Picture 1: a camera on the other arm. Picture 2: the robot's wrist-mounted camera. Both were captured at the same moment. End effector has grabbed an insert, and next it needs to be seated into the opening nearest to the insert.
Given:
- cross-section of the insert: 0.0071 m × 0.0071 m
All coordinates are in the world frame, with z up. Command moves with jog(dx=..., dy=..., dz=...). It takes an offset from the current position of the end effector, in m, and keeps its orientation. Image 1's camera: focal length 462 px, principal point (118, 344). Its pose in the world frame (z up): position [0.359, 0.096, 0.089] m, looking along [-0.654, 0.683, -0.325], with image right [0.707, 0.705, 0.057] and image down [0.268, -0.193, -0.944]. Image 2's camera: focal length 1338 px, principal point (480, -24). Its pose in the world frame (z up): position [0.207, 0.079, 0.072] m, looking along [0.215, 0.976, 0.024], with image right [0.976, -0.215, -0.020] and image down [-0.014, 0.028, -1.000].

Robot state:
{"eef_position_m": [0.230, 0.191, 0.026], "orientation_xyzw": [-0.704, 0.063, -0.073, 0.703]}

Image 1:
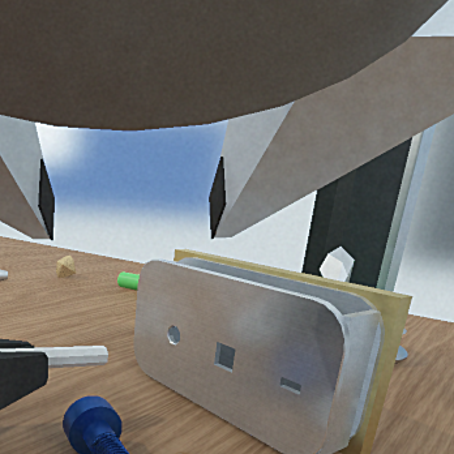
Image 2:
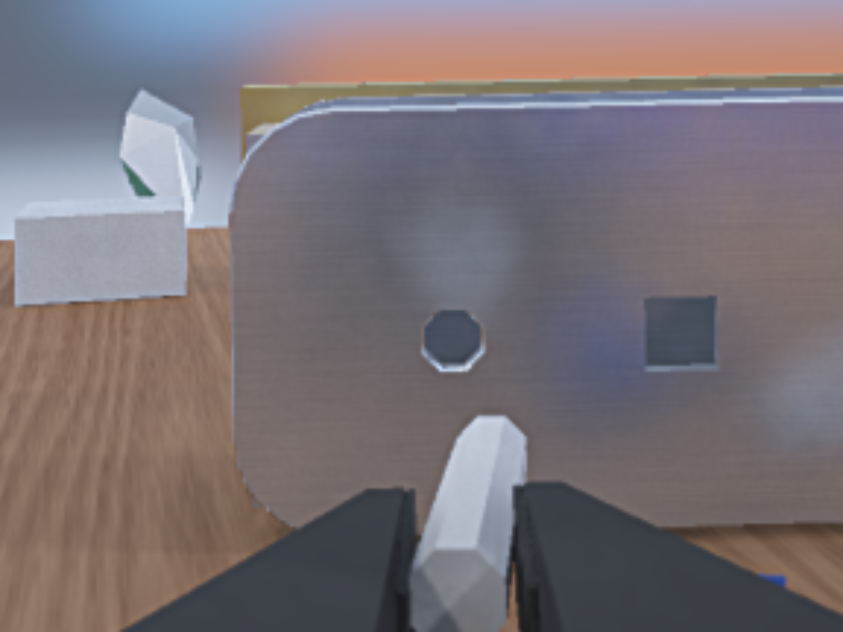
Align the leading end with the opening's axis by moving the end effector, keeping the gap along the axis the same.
jog(dx=-0.004, dy=0.001, dz=0.002)
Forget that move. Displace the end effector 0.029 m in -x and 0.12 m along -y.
jog(dx=-0.029, dy=-0.120, dz=0.000)
